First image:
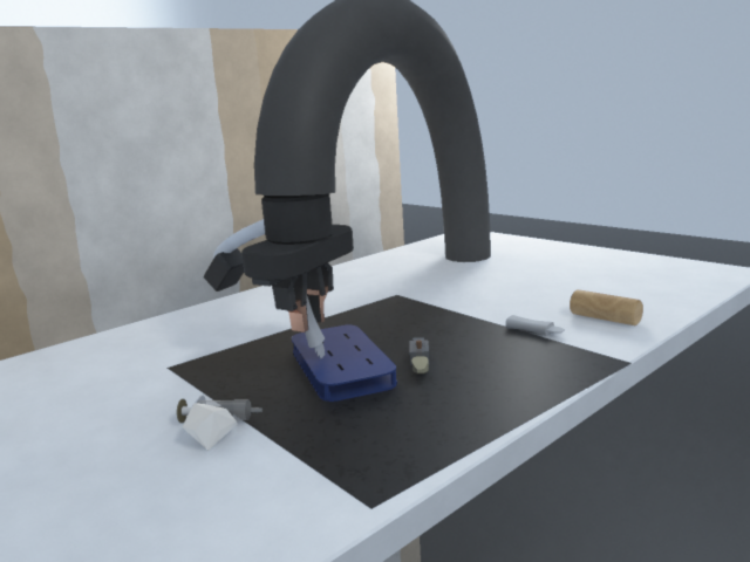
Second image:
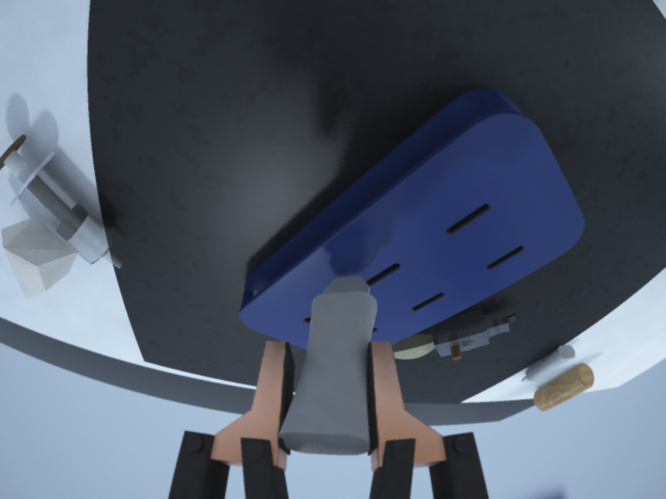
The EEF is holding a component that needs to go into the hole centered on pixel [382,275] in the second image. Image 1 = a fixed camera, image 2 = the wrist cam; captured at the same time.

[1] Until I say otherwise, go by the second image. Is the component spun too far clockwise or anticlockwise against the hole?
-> clockwise
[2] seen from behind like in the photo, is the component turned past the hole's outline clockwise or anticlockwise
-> clockwise
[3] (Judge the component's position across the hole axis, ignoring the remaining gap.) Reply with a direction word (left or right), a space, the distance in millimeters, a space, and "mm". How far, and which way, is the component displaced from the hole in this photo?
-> left 13 mm
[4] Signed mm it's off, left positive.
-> 13 mm
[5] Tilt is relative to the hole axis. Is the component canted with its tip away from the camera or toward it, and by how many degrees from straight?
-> Tip away from the camera, 16°
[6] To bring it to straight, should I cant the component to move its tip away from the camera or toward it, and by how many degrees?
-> Tip toward the camera, 16°
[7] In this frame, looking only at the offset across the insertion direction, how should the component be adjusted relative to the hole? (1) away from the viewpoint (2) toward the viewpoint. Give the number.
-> 1
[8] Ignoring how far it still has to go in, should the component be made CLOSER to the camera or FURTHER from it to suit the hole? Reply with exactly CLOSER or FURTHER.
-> FURTHER
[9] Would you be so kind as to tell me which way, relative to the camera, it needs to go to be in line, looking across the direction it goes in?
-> Away from the camera
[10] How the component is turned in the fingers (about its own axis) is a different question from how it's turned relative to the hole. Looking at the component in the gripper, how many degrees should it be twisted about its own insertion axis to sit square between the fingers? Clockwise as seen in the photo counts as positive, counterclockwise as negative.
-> 11°
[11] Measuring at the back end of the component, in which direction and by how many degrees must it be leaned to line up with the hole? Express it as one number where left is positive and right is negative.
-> -5°
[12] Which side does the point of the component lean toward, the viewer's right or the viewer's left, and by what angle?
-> The viewer's right, 5°
